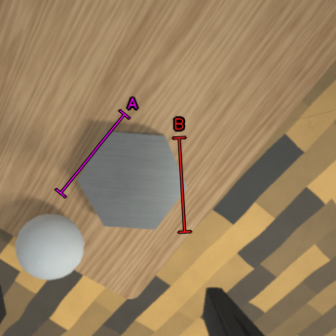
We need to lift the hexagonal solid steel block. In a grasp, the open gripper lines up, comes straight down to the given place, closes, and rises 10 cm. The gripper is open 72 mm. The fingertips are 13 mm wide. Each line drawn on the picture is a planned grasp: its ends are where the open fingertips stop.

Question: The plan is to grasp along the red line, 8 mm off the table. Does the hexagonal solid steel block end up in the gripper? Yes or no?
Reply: No
